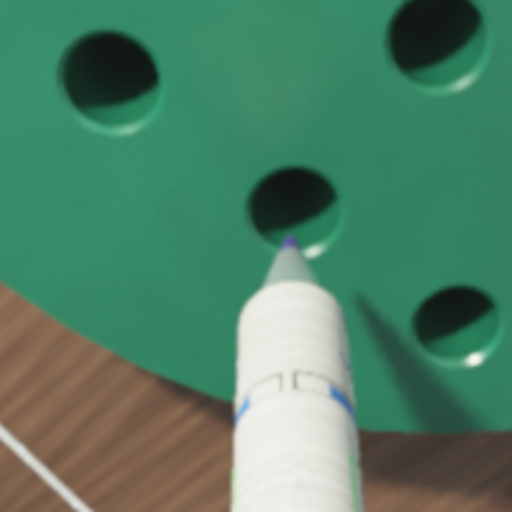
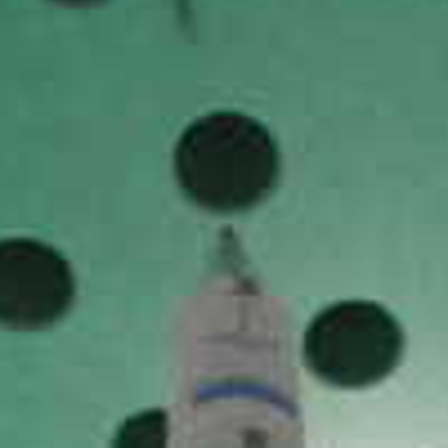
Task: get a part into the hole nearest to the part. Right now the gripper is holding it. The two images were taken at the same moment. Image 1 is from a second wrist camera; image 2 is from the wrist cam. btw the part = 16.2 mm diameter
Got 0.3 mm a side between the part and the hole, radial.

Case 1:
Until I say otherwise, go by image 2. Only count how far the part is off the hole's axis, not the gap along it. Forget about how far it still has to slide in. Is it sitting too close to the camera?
No

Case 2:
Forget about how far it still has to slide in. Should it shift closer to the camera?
Yes
